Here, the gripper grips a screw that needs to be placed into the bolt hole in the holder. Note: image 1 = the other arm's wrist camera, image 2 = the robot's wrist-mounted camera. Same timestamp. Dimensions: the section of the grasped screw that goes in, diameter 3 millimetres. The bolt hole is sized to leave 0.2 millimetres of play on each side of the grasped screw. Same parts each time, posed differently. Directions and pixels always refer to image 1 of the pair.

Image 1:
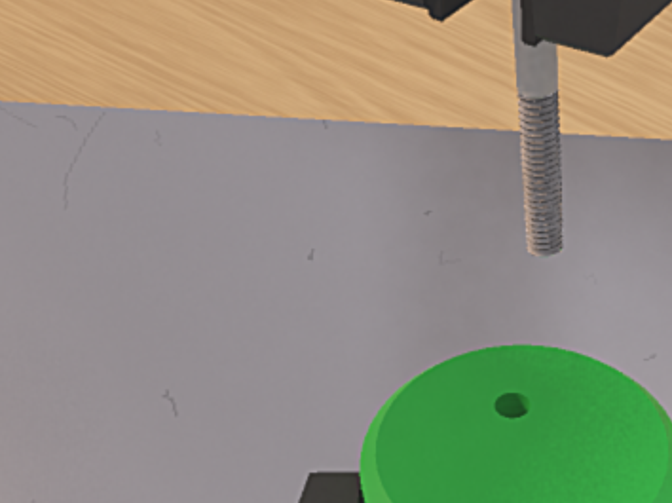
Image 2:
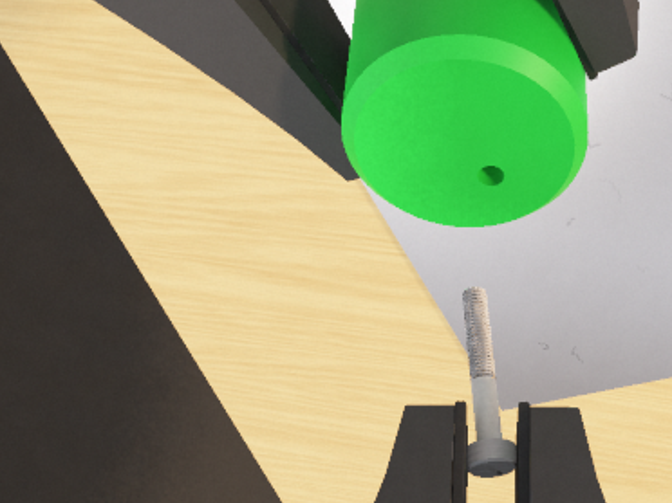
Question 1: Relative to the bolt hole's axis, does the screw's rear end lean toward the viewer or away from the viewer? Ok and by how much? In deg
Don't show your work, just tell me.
Away, 6°
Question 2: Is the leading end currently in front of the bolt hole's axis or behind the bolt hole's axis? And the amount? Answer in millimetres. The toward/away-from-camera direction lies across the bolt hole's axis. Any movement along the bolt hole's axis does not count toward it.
Behind, 1.3 mm
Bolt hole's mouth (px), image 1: [512, 405]

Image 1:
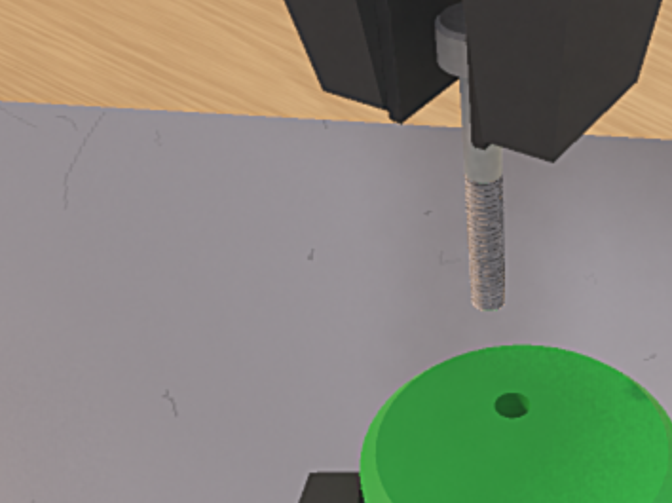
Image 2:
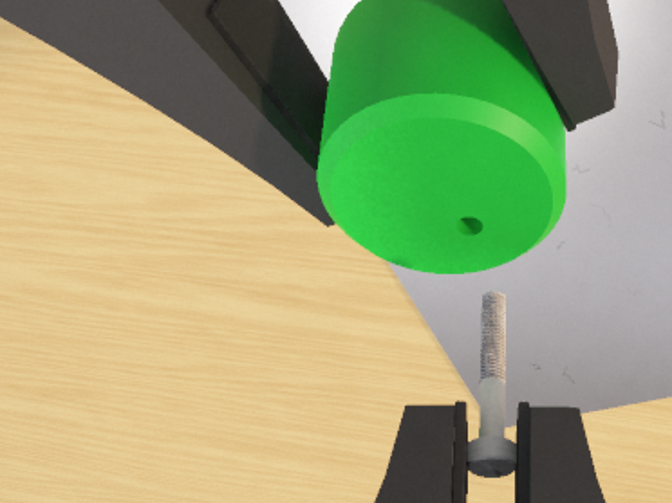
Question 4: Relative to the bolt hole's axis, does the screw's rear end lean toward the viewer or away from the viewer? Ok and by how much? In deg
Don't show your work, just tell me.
0°
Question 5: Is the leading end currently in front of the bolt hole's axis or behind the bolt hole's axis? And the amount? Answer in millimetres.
Behind, 3.0 mm
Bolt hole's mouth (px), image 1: [512, 405]

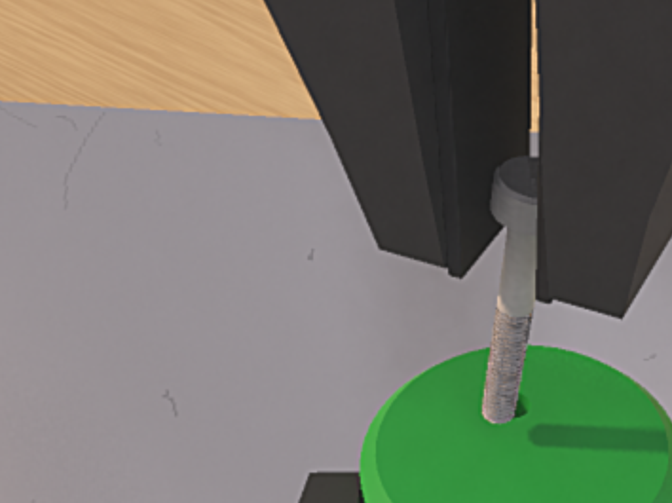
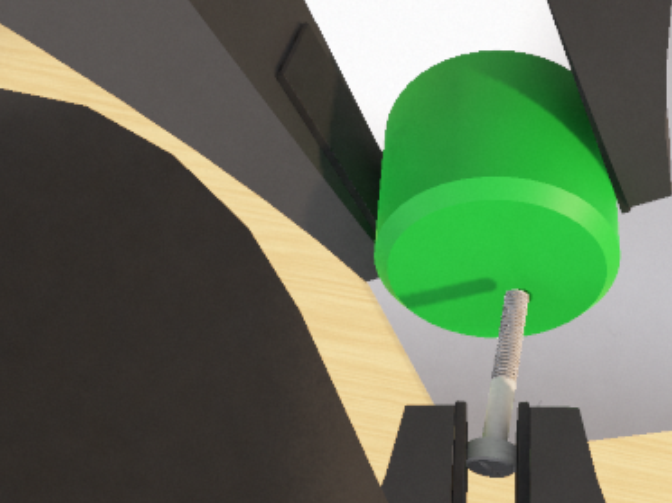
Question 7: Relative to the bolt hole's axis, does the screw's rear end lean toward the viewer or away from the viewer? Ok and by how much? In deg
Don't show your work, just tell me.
Toward, 1°
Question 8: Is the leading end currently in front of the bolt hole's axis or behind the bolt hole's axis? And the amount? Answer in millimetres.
In front, 3.6 mm
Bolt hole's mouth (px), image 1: [512, 405]
